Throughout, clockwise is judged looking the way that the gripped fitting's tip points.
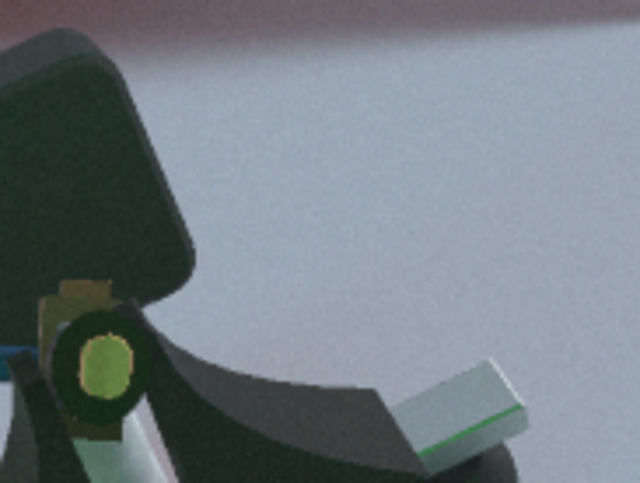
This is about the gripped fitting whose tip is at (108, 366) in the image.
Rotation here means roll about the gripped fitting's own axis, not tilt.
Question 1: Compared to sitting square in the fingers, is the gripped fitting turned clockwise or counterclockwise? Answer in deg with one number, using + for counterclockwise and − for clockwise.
29
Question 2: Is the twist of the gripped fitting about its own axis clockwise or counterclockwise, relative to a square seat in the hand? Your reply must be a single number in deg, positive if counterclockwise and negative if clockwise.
29
